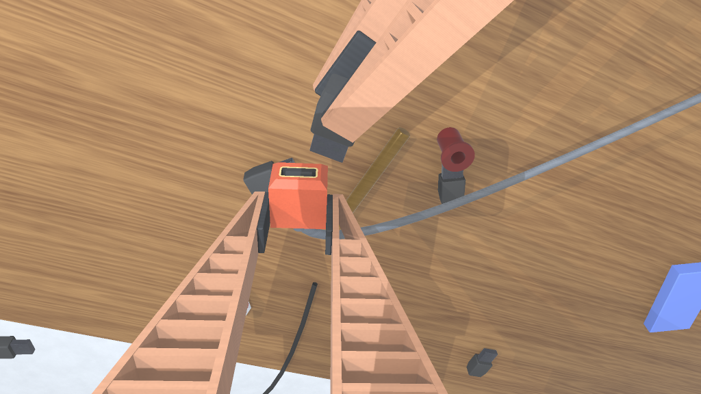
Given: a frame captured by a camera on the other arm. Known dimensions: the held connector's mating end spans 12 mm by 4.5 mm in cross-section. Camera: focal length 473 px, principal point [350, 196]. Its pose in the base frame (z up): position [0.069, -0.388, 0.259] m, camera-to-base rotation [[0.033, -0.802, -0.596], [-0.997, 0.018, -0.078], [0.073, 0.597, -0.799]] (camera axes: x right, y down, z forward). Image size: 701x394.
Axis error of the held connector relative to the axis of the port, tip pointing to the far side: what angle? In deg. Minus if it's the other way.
19

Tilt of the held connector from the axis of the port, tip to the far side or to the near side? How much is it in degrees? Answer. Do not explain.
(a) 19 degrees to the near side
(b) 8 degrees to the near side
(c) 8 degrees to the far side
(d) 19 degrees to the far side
d

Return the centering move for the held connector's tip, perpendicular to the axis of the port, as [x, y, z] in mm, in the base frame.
[0.4, 10.0, -4.5]

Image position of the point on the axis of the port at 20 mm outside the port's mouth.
[298, 123]

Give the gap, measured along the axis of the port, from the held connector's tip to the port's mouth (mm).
11.5 mm

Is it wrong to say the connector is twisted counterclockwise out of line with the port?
Yes

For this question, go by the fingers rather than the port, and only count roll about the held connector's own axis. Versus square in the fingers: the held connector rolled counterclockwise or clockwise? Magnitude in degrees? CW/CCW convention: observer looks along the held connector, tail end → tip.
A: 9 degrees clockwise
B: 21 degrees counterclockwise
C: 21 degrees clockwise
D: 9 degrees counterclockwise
C

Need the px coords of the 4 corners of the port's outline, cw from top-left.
[281, 167], [316, 168], [315, 176], [280, 175]

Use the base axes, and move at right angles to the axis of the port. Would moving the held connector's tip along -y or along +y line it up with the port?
+y

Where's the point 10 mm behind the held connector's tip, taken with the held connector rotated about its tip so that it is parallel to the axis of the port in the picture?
[328, 127]

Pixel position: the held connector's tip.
[327, 152]

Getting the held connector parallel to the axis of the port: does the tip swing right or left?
Right

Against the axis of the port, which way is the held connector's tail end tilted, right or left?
Right

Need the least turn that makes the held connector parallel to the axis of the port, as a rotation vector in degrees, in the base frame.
[0, 19, 9]

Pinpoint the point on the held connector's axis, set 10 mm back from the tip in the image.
[333, 133]

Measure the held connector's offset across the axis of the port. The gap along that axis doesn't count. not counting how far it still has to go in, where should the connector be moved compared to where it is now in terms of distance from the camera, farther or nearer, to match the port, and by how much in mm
farther, 4.3 mm

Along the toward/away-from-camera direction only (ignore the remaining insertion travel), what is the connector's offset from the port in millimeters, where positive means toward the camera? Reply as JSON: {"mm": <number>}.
{"mm": 4.3}

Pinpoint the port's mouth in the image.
[298, 172]

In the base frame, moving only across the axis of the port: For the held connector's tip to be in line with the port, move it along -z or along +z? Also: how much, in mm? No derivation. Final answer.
-z, 4.5 mm

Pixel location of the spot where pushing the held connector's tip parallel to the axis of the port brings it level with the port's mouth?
[326, 179]

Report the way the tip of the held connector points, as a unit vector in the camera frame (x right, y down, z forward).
[-0.24, 0.54, 0.81]
